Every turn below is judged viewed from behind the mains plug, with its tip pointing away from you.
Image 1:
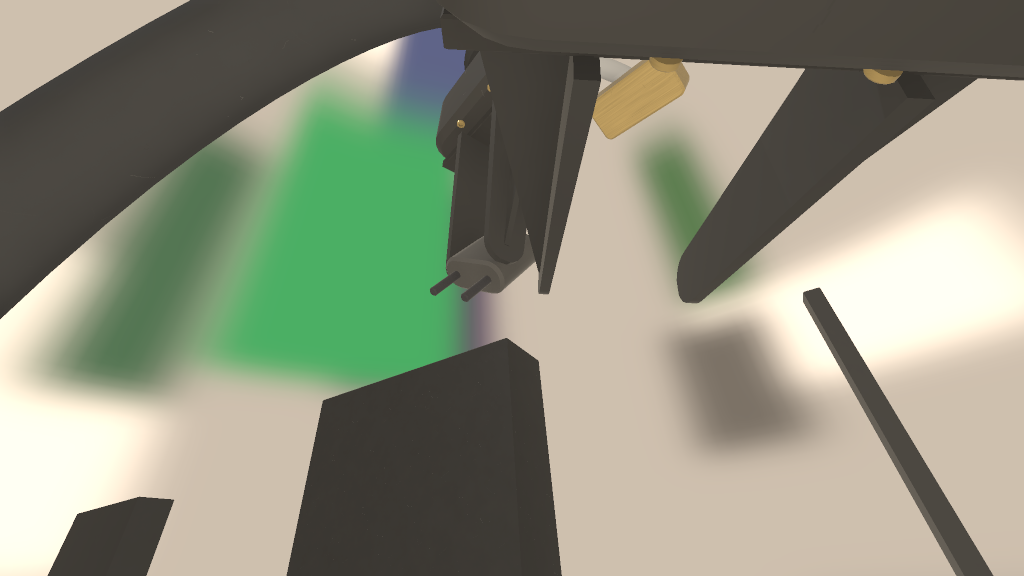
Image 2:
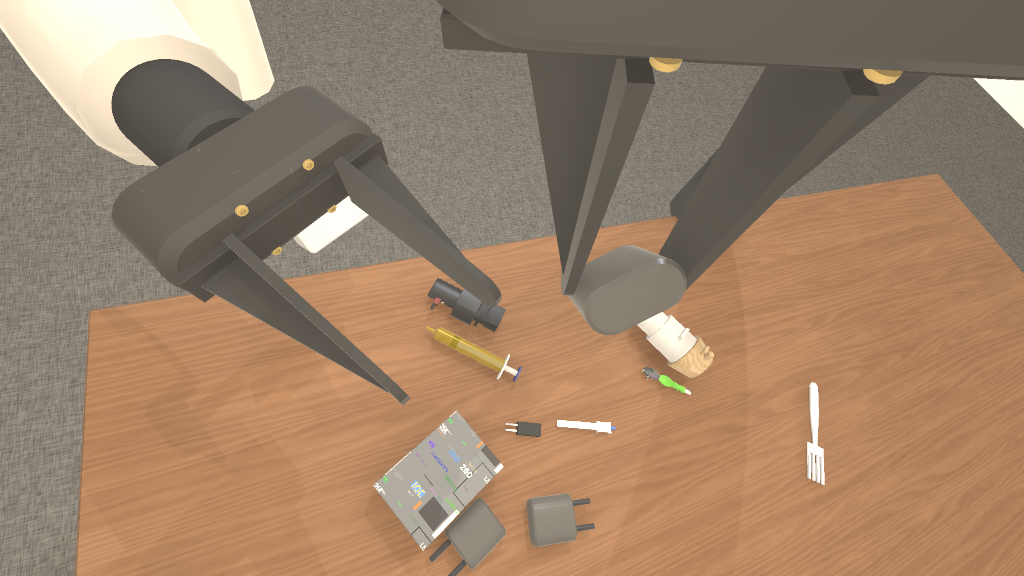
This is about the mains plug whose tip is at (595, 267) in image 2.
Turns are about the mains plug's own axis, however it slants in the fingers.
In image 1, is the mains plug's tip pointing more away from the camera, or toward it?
Toward
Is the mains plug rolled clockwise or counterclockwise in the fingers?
Counterclockwise
